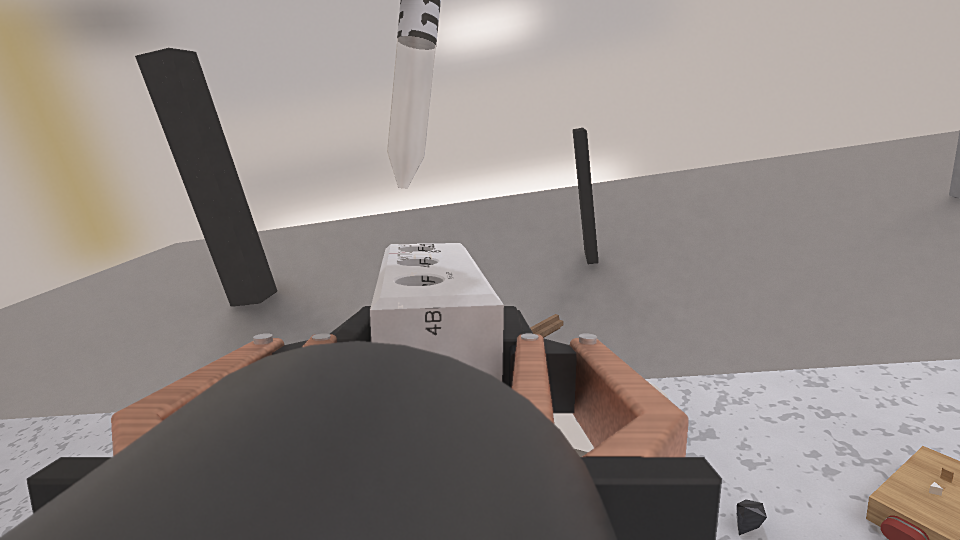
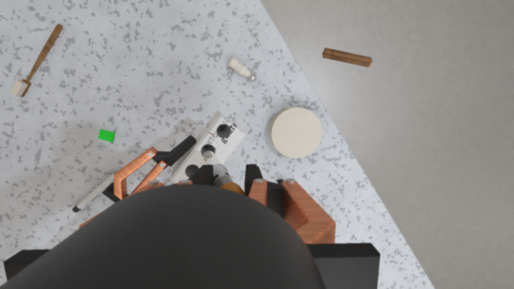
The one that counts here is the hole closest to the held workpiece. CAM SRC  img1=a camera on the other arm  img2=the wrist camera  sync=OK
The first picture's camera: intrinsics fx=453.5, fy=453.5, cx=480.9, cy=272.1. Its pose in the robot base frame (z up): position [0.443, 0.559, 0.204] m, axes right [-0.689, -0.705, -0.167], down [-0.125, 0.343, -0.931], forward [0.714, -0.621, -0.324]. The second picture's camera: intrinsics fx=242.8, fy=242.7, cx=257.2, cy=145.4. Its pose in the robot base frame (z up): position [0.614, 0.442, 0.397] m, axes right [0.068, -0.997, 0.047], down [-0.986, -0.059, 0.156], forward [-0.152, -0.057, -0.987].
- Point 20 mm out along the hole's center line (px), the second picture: [209, 156]
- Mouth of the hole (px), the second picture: [208, 151]
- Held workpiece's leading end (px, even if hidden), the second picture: [206, 154]
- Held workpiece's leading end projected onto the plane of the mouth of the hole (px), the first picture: [404, 260]
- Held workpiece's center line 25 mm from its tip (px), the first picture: [410, 110]
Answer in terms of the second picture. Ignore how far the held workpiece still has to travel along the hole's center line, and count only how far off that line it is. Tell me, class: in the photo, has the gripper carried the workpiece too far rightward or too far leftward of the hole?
It has carried it too far leftward.
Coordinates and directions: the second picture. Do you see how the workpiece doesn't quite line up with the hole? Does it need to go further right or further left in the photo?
It needs to go further right.
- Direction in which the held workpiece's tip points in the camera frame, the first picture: [-0.13, 0.98, 0.17]
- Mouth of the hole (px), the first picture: [417, 261]
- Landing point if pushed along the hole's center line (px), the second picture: [205, 147]
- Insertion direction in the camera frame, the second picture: [-0.24, -0.22, 0.95]
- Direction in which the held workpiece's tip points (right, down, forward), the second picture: [-0.36, -0.25, 0.90]
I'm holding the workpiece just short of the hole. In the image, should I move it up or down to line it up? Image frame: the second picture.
down
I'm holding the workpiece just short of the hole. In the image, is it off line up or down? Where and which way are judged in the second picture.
up
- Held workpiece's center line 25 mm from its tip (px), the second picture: [211, 163]
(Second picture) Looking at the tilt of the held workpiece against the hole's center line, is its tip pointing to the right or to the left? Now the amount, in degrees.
Left, 7°
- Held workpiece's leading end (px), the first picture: [402, 188]
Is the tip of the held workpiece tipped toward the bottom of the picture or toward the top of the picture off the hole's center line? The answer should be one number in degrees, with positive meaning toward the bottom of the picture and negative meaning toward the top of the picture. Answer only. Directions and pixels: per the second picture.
-3
